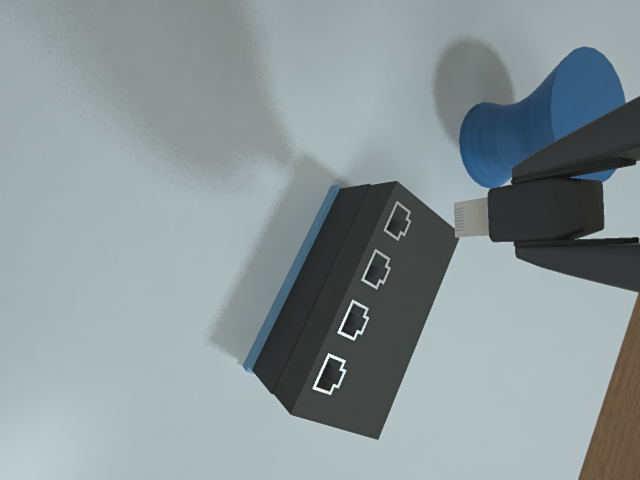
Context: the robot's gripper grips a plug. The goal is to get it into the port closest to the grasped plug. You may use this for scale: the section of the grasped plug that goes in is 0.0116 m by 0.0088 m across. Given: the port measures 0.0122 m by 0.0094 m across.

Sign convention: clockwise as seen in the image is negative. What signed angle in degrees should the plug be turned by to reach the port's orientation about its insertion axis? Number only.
-30

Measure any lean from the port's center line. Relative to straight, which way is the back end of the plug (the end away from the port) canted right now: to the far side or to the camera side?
Camera side

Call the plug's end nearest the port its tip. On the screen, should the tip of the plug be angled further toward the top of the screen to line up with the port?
Yes

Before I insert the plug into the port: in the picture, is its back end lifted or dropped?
Lifted

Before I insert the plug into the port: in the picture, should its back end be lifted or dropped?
Dropped
